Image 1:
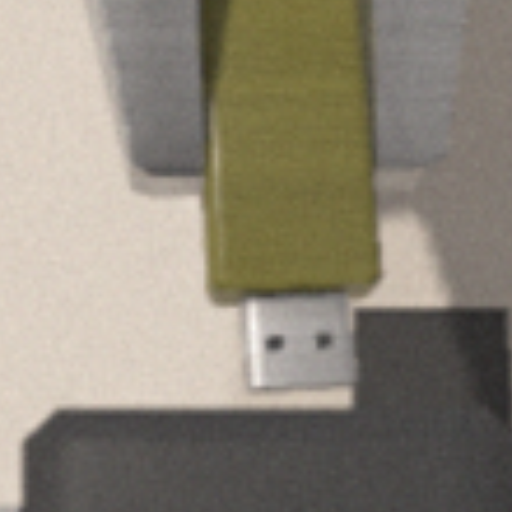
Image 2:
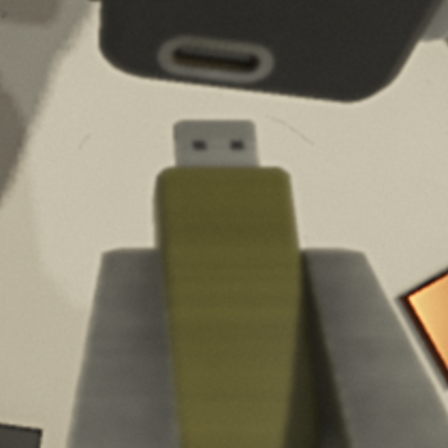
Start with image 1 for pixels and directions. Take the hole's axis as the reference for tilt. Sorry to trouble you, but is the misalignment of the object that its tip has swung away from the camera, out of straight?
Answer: No
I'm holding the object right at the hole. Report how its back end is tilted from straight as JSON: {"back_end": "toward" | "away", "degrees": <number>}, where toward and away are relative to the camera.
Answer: {"back_end": "away", "degrees": 4}
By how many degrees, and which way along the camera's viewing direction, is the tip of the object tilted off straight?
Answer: 4° toward the camera
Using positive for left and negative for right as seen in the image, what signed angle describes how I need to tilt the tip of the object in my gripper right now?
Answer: 4°
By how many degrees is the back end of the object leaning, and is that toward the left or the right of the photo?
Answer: 4°, toward the left.
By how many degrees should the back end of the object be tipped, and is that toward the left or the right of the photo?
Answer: 4°, toward the right.
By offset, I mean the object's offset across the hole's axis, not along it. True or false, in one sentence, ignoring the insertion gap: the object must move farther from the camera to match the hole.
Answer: False, it must not move farther from the camera.
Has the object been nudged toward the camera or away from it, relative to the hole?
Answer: Away from it
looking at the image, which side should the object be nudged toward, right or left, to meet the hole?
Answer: right
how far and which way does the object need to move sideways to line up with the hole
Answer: 1.8 mm right
